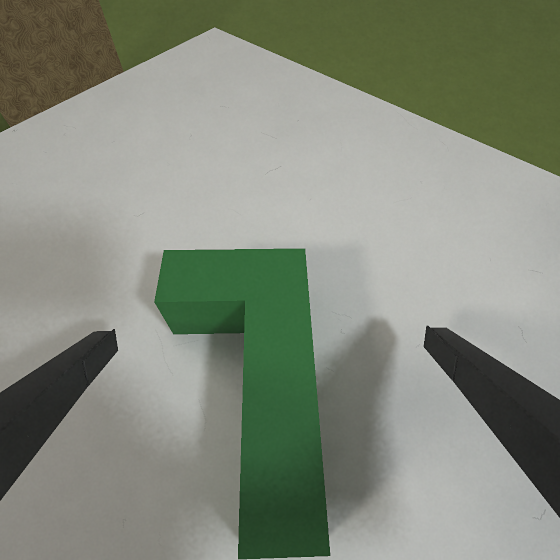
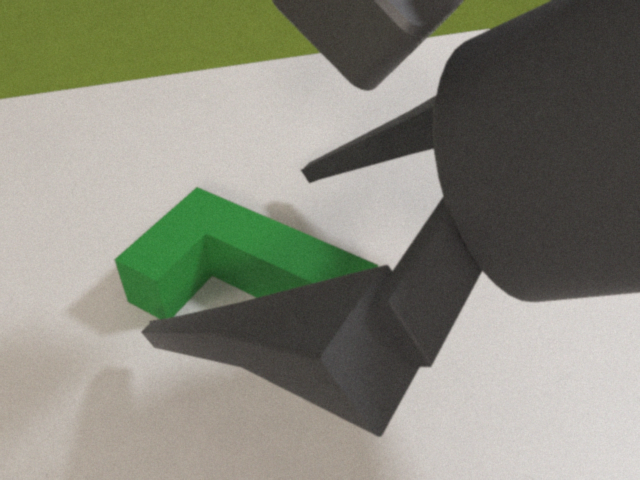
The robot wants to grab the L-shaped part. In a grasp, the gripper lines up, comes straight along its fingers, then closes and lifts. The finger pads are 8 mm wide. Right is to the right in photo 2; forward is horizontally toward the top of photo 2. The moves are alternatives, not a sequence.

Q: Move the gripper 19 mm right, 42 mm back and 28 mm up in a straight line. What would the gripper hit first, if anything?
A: Nothing

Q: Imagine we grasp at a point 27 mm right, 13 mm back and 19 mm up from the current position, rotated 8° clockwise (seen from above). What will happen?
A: The fingers miss it, and close on air.

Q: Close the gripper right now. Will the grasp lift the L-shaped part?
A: Yes.

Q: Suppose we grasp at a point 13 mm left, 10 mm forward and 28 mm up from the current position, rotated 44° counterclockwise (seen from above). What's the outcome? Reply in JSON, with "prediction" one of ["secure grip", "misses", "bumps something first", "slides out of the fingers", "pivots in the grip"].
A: {"prediction": "misses"}
